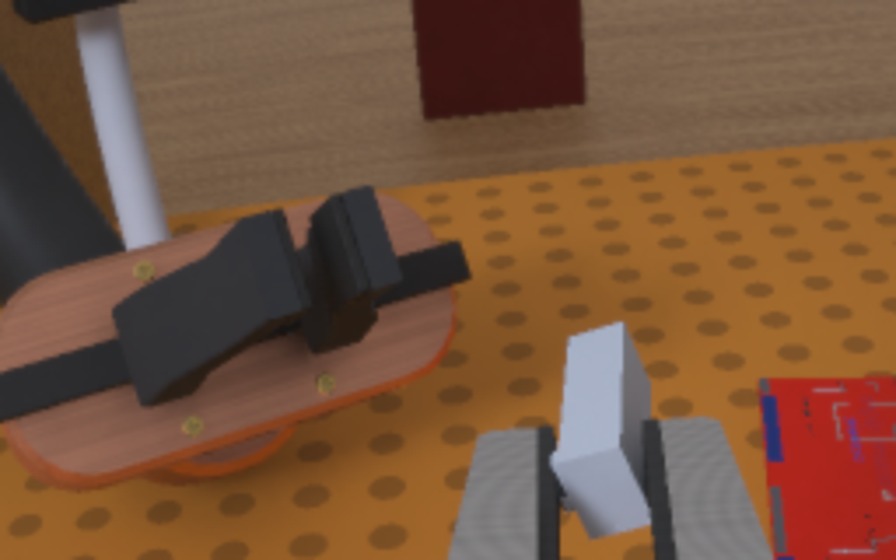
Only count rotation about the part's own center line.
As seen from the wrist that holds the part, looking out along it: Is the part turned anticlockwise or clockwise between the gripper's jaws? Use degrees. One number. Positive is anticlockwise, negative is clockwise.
18

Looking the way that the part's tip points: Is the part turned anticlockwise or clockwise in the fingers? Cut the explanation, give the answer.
anticlockwise
